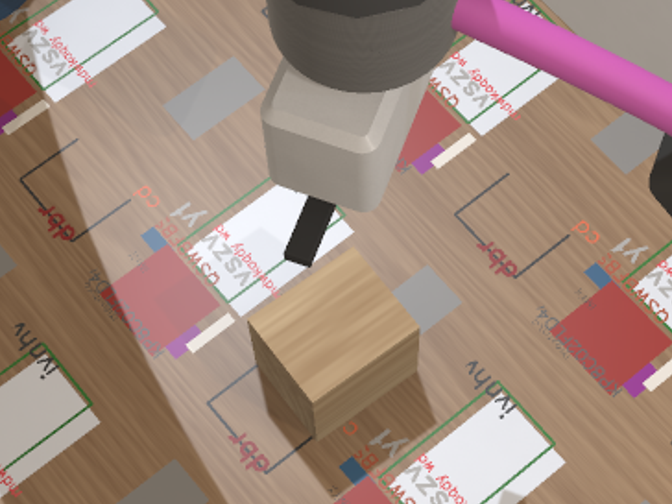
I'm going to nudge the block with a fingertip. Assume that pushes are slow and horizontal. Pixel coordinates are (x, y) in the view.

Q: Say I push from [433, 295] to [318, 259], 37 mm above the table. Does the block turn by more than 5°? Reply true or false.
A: true
